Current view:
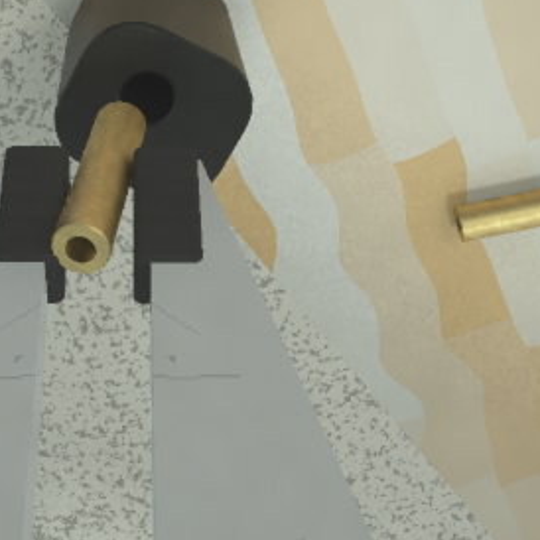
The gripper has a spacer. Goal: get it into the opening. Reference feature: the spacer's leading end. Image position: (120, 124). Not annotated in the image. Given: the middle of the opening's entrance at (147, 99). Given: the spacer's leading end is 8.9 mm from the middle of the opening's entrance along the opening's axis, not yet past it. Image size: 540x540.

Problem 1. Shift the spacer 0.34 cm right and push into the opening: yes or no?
No. Swing the spacer's rear end 8° right and 7° closer to the camera, pivoting on its tip. Then make that move, and push it straight in.
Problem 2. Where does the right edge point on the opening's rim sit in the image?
(174, 99)
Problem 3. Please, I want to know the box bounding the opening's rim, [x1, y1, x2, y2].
[120, 73, 174, 124]
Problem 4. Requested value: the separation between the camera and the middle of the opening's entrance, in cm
14.9 cm
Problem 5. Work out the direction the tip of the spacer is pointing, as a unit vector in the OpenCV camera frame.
[0.14, -0.49, 0.86]
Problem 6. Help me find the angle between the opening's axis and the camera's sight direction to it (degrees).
21
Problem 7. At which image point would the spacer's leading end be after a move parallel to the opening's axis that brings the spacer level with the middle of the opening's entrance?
(121, 99)
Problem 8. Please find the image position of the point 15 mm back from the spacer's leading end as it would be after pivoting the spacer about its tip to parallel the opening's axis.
(119, 173)
